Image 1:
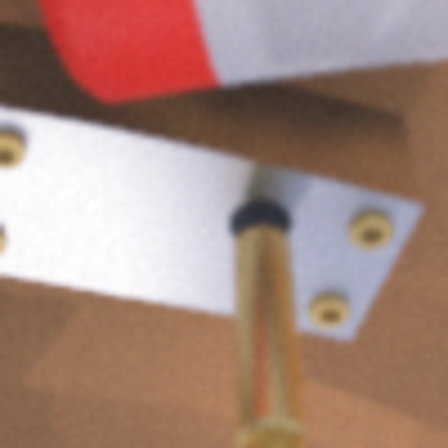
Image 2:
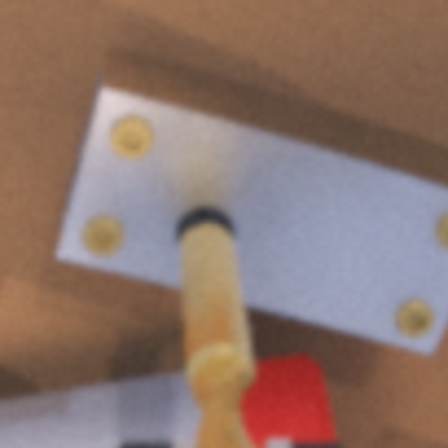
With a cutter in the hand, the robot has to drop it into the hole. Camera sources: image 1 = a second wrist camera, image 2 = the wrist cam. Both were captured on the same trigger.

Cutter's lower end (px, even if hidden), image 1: (261, 245)
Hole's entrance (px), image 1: (260, 224)
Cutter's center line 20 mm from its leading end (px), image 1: (268, 356)
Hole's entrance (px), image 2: (205, 233)
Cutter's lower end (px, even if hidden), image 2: (206, 247)
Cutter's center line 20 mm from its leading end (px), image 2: (214, 318)
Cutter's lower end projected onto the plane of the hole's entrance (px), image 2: (205, 233)
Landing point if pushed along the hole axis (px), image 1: (260, 224)
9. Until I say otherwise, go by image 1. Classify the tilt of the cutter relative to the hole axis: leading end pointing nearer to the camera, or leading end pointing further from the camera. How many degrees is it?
Nearer, 0.2 degrees
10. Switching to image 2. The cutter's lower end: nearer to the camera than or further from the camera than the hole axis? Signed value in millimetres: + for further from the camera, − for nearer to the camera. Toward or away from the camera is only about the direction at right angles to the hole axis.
0
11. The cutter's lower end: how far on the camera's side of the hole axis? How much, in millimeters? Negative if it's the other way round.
0
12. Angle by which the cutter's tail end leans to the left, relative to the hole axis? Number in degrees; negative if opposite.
-0.2
